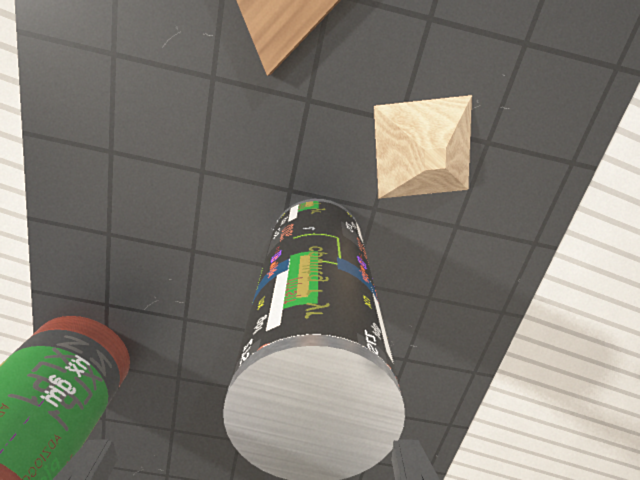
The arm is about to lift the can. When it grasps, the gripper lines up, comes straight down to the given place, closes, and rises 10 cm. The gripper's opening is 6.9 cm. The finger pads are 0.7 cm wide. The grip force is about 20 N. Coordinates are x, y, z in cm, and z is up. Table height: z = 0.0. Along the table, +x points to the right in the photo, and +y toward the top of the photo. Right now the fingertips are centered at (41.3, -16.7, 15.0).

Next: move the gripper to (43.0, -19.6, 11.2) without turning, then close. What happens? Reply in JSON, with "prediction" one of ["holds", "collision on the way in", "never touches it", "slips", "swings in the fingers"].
{"prediction": "slips"}

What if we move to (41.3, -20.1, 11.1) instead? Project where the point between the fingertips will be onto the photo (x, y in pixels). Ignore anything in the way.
(275, 426)

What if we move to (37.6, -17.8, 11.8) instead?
(160, 391)

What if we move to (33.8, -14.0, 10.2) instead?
(45, 265)

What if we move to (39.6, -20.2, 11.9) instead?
(223, 445)
